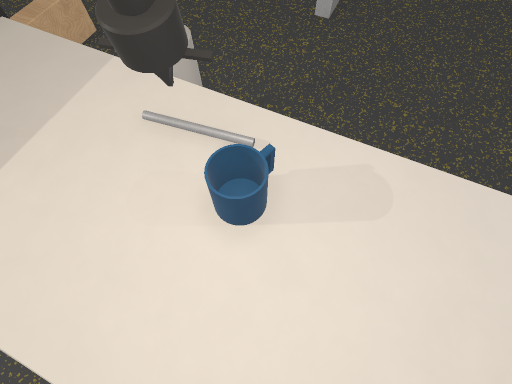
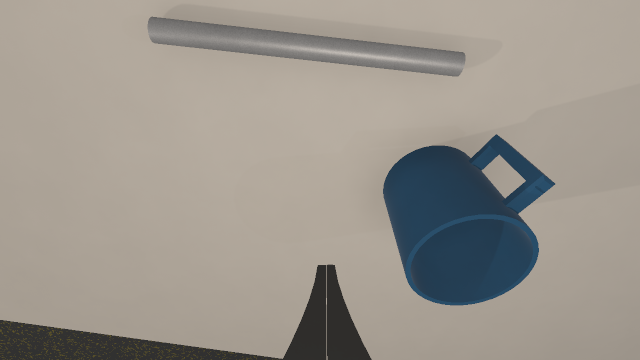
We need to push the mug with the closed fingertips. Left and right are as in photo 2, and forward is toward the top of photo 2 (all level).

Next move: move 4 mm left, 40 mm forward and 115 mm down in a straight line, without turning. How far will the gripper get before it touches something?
All the way
